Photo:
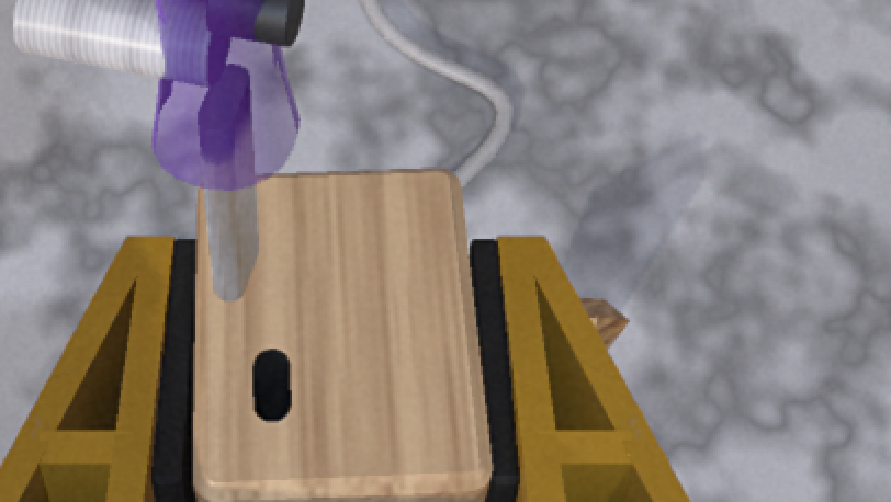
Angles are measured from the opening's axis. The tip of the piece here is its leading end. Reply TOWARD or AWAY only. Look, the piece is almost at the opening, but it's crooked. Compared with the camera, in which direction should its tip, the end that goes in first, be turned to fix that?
AWAY
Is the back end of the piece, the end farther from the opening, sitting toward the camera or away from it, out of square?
Away from it
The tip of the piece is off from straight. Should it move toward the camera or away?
away
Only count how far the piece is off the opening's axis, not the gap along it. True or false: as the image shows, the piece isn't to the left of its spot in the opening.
False
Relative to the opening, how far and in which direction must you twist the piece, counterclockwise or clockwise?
Twist it 17° counterclockwise.
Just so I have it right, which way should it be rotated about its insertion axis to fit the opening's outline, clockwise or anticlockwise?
Anticlockwise
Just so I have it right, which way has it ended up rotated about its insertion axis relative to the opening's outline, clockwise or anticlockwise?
Clockwise
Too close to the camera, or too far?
Too close.
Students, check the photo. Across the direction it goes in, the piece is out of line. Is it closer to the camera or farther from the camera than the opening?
Closer
